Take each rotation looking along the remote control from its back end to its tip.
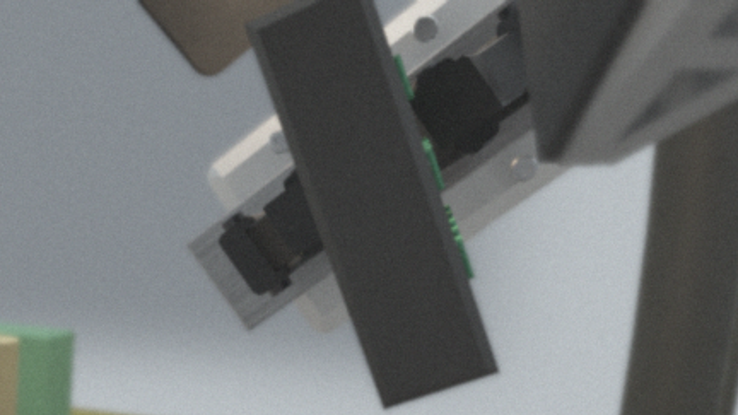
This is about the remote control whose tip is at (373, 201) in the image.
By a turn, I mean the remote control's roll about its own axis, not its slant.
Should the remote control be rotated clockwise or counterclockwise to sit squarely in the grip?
clockwise
